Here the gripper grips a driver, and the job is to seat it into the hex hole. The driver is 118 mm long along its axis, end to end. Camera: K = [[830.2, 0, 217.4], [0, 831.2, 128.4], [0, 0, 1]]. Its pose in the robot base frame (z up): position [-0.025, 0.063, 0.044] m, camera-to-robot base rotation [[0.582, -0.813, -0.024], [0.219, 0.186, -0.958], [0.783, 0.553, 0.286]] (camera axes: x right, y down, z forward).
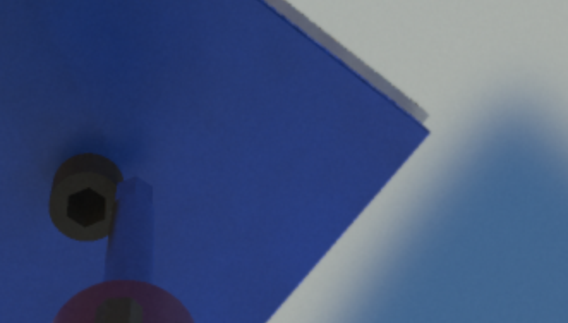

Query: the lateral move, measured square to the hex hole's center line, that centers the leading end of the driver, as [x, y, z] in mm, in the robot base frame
[-8.3, -1.5, -6.2]
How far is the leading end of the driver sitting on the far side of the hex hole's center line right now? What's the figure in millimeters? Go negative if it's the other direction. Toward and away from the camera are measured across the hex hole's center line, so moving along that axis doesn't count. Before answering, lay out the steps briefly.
Leading end at (134, 193), hex hole at (86, 207)
Gap along the axis ≈ 0.3 mm
Pushed straight in, it lands at (134, 193)
Its miss has a component of 15.0 px towards the camera
Scale that way ≈ 4.34 px/mm
Offset = 15.0 / 4.34 = 3.5 mm
Answer: -3.5
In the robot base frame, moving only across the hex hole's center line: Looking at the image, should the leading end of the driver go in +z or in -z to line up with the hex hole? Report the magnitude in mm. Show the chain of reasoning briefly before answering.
Move right ≈ -9.9 mm, along [0.56, 0.10, 0.82]
Move away from the camera ≈ 3.5 mm, along [-0.81, -0.15, 0.57]
z: -9.9 × 0.82 + 3.5 × 0.57 = -6.1 mm
Answer: -z, 6.1 mm
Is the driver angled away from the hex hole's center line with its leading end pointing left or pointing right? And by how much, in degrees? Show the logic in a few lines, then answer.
Leading end at (134, 193)
30 mm back along its center line: (129, 260)
If it were straight, that would be at (137, 261)
The difference has a component of 7.6 px left
At about 5.66 px/mm, that's 7.6 / 5.66 = 1.3 mm
Its rear end leans asin(1.3 / 30) = 2° that way, so its leading end points right
Answer: Right, 2 degrees
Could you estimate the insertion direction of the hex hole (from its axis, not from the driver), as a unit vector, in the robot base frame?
[0.18, -0.98, 0.00]
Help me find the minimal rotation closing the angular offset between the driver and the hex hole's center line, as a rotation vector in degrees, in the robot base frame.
[2, 0, -1]
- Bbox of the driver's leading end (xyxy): [118, 178, 150, 208]
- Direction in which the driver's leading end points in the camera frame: [-0.07, -0.32, 0.94]
